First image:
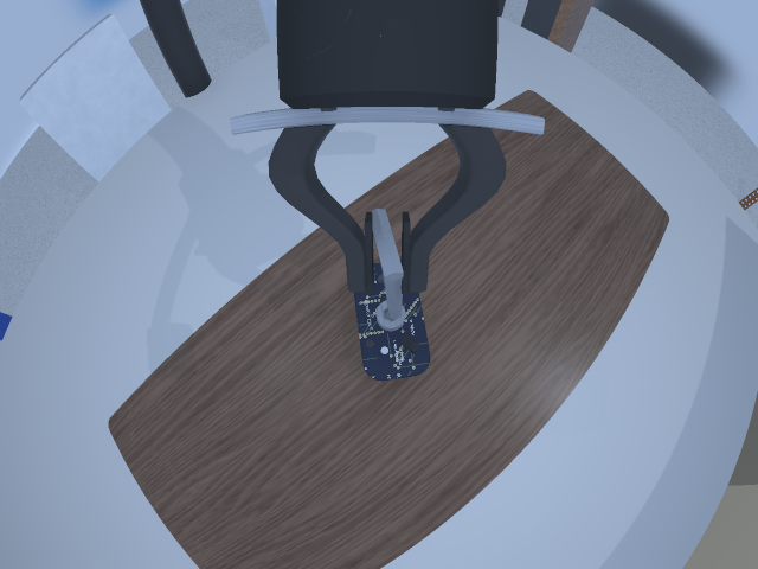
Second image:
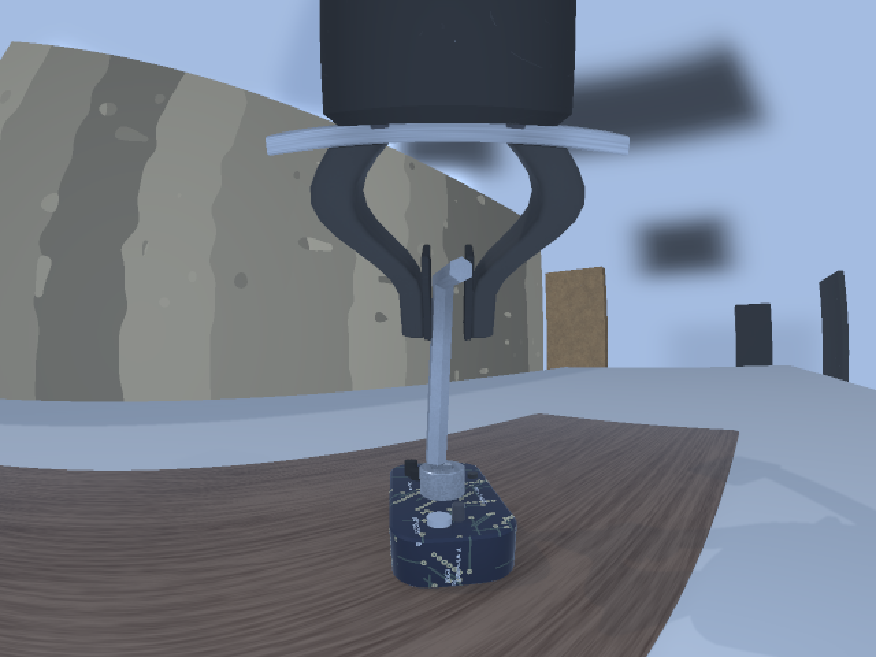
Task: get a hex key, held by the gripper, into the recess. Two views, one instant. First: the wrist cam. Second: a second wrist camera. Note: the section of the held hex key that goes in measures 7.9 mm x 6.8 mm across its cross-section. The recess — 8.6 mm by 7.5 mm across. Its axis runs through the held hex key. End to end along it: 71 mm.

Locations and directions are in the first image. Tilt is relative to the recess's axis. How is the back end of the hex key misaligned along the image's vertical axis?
Tilted up
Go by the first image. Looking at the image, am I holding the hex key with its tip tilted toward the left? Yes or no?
No
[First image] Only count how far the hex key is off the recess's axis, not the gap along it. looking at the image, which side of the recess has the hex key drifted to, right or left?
right
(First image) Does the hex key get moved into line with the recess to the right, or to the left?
left
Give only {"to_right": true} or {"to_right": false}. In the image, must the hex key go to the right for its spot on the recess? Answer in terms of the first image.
{"to_right": false}
